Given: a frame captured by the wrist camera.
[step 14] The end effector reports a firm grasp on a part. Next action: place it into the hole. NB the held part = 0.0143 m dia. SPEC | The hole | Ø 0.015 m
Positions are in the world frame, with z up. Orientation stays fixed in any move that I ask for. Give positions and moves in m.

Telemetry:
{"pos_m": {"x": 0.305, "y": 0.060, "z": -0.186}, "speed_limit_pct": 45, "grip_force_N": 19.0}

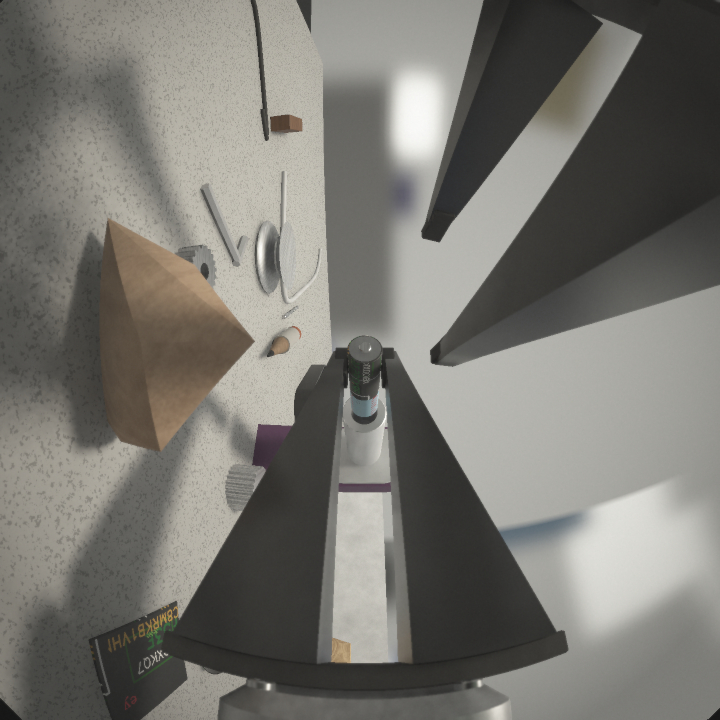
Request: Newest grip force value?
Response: 19.0 N

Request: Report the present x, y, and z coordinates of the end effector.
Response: {"x": 0.305, "y": 0.060, "z": -0.186}
